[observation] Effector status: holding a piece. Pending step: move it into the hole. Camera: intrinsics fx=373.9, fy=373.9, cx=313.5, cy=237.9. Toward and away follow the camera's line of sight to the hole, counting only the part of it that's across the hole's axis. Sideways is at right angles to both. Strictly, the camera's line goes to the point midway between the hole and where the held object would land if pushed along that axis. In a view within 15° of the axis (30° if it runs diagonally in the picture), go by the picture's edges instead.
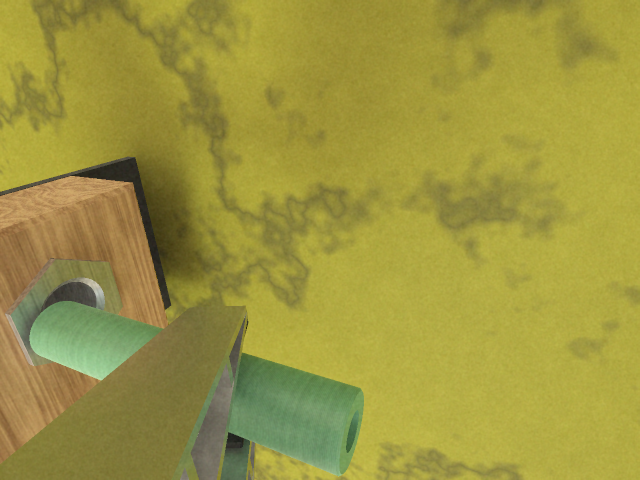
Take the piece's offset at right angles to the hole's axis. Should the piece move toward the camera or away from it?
away

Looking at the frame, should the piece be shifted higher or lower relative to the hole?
Higher
